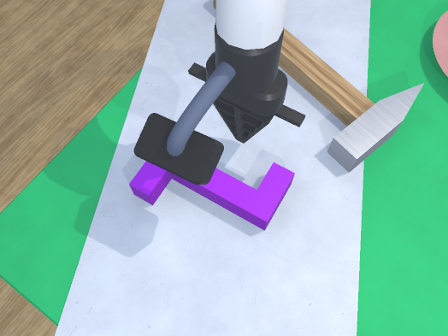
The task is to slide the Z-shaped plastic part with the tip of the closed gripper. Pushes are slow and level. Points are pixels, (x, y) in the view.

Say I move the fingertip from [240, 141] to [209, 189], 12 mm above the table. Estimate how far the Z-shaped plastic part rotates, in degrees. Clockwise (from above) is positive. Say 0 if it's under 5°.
0
